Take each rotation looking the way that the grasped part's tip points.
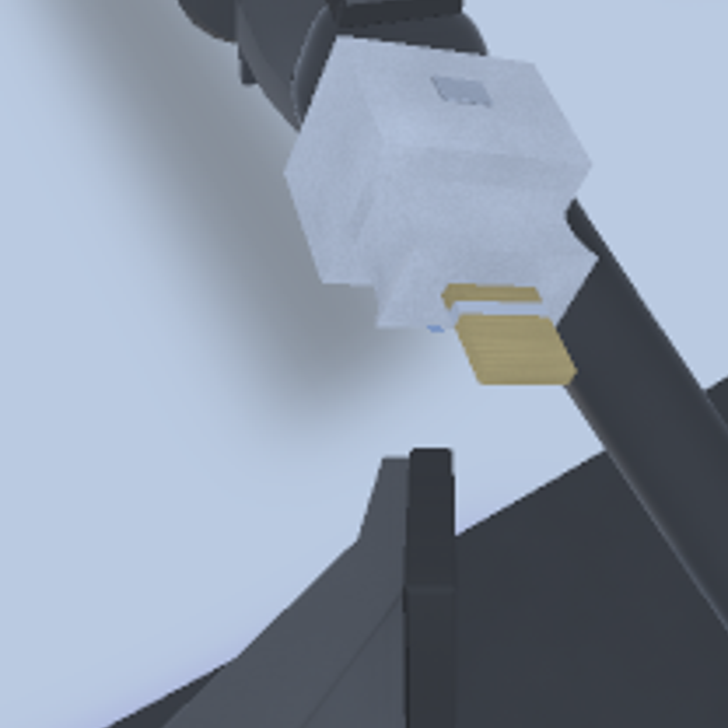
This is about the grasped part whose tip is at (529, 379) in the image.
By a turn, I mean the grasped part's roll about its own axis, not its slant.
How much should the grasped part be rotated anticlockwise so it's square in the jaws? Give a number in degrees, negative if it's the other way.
-17
